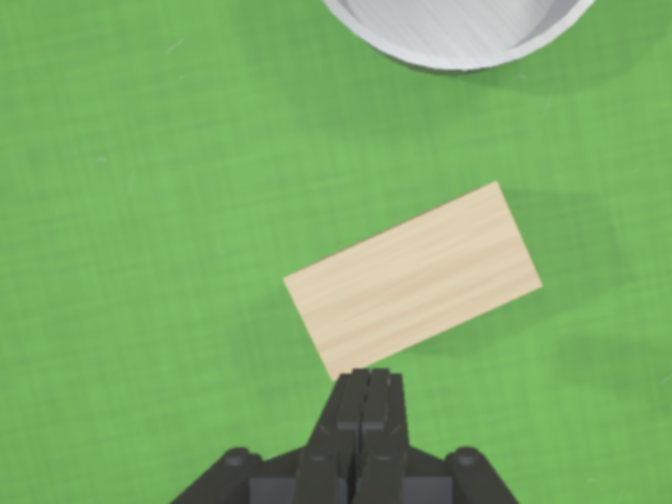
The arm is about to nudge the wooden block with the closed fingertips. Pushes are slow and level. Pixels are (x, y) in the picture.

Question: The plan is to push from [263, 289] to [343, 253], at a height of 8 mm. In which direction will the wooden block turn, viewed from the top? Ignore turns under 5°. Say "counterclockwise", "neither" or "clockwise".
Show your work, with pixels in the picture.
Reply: In the picture, it goes mostly right.
The center of mass is at [412, 274]. Projected to the push's height, it's at [412, 269].
The push's line passes above the center of mass.
Pushing right, above the center of mass, turns it clockwise.
Answer: clockwise
